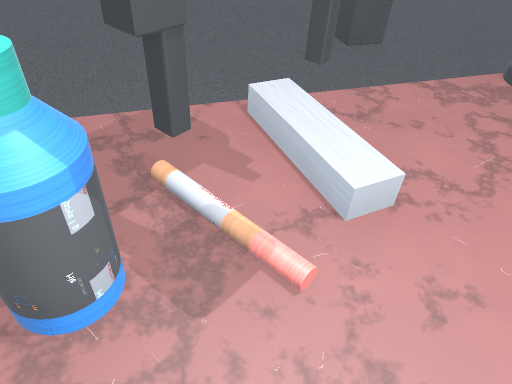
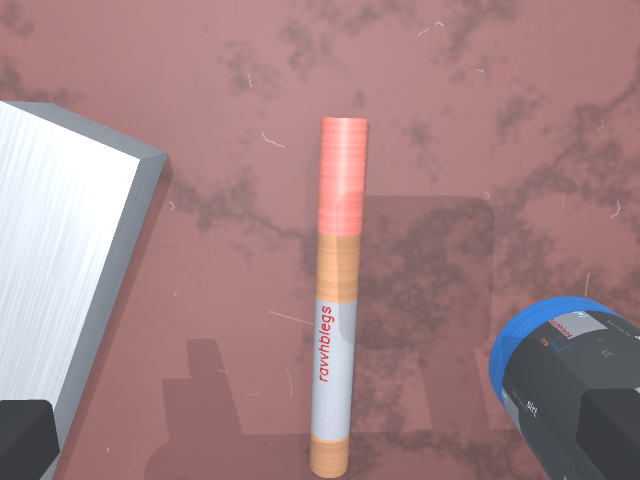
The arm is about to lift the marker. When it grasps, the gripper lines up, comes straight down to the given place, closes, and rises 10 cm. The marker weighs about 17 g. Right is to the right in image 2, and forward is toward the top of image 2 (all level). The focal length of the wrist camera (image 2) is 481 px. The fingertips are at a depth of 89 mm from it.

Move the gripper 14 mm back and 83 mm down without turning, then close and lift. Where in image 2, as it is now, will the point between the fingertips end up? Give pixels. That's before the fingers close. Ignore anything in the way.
(316, 315)

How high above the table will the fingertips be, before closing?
19 mm

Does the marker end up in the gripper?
No

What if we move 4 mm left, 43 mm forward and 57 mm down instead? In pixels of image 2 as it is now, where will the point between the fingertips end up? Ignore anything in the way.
(301, 161)

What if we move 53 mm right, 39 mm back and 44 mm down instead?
(496, 445)

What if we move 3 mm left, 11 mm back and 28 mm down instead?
(307, 391)

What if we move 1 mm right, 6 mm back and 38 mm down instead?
(322, 352)

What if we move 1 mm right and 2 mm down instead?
(322, 415)
